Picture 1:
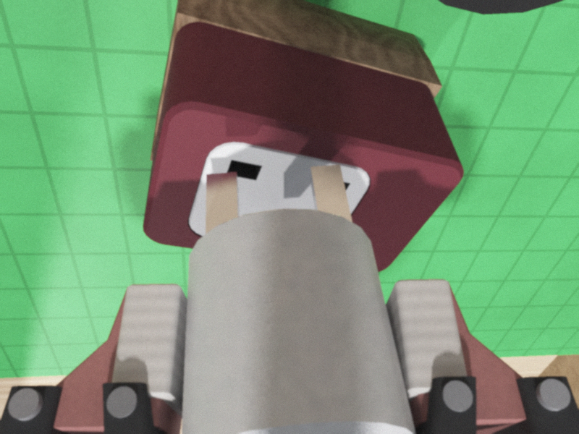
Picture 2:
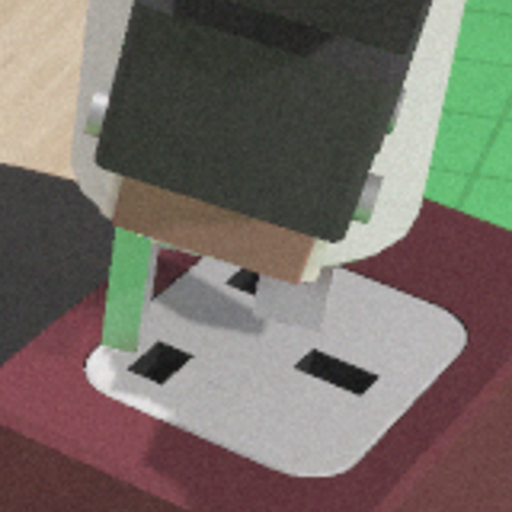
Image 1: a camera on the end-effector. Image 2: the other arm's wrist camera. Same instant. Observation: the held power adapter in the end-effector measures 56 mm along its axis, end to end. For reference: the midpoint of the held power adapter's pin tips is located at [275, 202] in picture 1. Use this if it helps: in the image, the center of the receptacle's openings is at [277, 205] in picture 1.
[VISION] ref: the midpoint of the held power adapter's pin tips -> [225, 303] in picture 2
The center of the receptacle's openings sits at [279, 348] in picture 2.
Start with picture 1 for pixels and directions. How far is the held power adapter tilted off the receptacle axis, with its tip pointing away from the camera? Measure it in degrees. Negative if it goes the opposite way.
-2.0
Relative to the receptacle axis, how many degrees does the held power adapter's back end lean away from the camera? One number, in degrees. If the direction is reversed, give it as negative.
+2.0
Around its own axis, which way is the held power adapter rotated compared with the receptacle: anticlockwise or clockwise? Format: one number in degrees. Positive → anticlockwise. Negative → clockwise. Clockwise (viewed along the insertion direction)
+19.8
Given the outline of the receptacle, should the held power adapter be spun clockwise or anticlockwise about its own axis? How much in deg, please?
19.8° clockwise
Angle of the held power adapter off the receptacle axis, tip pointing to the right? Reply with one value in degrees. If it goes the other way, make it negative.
-0.9
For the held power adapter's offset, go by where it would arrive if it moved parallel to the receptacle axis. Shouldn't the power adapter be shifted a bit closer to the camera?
No
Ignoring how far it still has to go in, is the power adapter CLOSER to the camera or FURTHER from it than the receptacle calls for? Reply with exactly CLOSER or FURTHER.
CLOSER
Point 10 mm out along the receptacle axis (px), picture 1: [279, 237]
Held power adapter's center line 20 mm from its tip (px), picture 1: [282, 276]
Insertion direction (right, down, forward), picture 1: [-0.07, -0.76, 0.64]
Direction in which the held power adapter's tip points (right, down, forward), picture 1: [-0.09, -0.78, 0.62]
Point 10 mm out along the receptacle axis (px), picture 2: [289, 276]
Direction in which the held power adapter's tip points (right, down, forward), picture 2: [-0.10, 0.79, 0.60]
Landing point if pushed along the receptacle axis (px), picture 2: [220, 339]
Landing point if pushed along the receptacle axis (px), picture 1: [274, 186]
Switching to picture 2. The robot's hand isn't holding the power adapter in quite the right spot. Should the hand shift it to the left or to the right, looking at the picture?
It should shift it to the right.
